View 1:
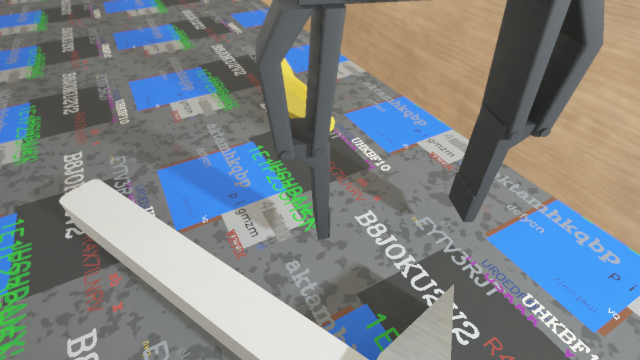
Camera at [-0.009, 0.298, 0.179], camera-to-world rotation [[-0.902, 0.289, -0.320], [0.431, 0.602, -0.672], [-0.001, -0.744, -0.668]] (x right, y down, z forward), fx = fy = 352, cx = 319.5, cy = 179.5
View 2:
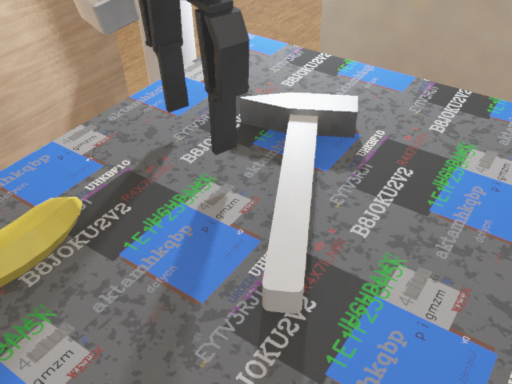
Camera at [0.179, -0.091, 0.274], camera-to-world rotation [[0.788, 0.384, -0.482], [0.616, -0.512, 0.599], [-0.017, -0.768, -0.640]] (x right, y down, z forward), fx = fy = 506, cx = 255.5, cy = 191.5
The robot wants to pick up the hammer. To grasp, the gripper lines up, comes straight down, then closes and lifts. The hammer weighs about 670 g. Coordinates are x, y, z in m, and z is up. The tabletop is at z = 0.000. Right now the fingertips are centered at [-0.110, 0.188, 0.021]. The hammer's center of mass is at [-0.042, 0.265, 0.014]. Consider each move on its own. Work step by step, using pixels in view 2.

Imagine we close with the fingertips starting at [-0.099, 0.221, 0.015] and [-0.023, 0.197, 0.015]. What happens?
Open fingertips: [231, 121] and [281, 161]
Their height above the table: 0.015 m
Way in: a finger hits the hammer at [283, 156].
Answer: A finger hits the hammer on the way in.

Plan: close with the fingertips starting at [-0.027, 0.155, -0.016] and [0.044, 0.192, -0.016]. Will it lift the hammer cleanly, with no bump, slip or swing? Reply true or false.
Open fingertips: [248, 213] and [343, 224]
Their height above the table: -0.016 m
Way in: a finger hits the table at [245, 207].
Answer: false
